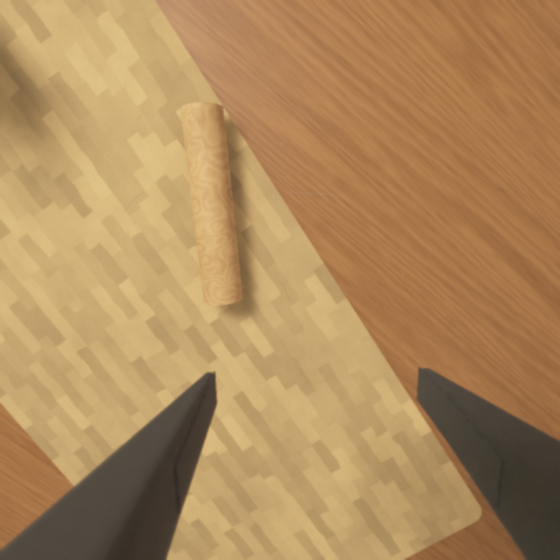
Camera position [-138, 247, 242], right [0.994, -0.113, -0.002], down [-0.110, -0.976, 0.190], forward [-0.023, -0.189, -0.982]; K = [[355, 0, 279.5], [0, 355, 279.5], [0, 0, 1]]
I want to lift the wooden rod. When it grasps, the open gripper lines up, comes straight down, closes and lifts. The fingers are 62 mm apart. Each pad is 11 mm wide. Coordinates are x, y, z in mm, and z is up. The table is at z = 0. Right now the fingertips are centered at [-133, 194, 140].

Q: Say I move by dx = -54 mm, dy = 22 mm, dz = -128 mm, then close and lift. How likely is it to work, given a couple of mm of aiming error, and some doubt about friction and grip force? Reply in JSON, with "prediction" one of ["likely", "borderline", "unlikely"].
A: {"prediction": "likely"}
